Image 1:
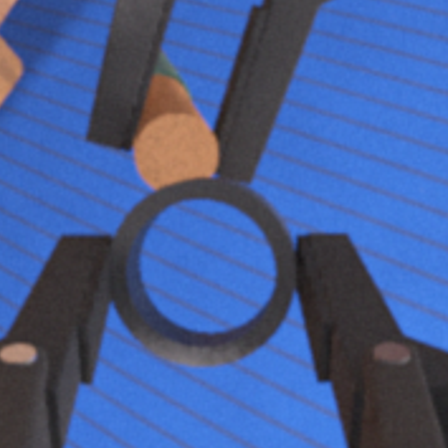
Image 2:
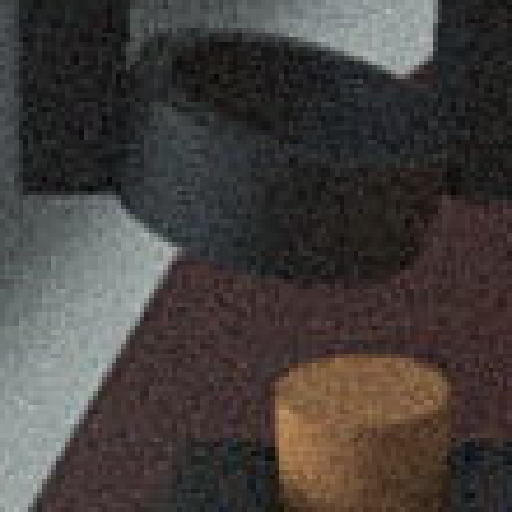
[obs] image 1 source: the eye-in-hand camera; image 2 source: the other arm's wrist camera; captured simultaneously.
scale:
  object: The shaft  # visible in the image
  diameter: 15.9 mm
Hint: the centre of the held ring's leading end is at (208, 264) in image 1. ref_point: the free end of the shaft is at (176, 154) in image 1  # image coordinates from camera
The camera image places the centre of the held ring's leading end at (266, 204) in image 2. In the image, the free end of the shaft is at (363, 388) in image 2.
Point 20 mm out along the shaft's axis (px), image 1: (185, 179)
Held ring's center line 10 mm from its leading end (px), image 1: (201, 272)
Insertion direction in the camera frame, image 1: [-0.11, -0.24, 0.96]
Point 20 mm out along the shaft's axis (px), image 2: (363, 179)
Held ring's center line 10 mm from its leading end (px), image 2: (291, 112)
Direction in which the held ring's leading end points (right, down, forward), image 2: [-0.27, 0.83, 0.50]
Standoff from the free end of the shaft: 12.9 mm
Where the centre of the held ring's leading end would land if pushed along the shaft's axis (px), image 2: (269, 325)
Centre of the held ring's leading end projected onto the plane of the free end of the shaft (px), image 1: (201, 243)
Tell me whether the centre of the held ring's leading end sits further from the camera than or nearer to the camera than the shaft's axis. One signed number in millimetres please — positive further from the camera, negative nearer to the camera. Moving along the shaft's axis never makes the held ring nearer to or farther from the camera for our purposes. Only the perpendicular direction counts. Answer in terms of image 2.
16.0
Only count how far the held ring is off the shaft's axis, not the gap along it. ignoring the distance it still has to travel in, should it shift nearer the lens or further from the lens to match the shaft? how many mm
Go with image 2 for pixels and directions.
nearer the lens, 16.0 mm
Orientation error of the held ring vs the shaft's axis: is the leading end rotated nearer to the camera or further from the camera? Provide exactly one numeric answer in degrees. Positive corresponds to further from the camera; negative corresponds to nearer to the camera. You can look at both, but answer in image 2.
7.8
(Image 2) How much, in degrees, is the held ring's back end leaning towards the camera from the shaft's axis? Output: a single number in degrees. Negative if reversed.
7.8
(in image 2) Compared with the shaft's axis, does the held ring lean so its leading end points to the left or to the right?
Left
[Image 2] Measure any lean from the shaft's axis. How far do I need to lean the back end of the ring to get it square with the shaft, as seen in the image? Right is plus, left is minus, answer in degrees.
-15.2°
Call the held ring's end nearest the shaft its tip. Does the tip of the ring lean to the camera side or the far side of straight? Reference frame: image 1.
It leans to the far side, by 14.9°.
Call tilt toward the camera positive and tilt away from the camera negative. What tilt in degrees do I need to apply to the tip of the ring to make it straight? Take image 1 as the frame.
+14.9°
